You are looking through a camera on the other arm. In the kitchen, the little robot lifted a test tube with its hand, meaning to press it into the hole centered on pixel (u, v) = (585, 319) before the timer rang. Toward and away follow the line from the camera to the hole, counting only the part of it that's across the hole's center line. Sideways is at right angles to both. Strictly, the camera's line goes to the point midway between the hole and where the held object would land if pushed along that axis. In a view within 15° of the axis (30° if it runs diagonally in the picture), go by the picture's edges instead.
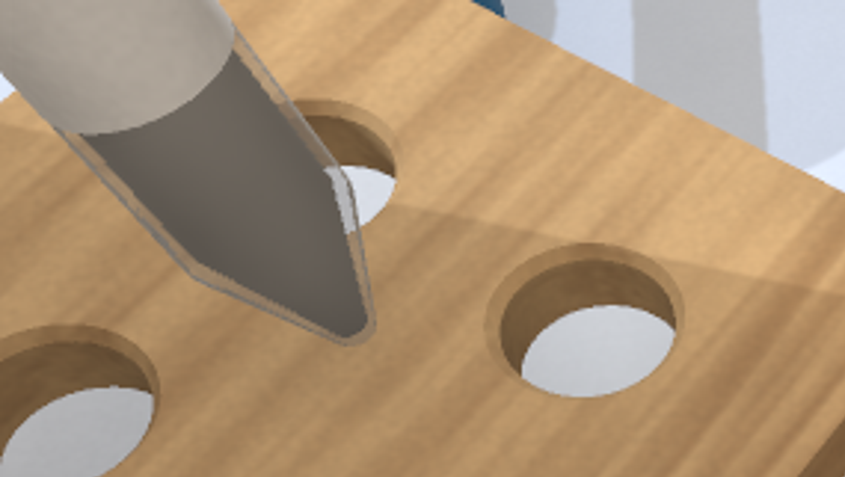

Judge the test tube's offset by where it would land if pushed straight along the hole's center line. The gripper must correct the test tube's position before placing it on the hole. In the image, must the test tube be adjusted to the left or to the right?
To the right
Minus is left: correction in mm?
14.8 mm
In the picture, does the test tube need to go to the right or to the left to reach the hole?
It needs to go to the right.
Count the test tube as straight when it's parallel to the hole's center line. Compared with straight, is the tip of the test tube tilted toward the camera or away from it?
The tip is tilted 10° toward the camera.
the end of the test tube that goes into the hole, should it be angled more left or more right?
left
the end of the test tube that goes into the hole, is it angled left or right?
right
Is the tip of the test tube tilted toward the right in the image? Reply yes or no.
yes
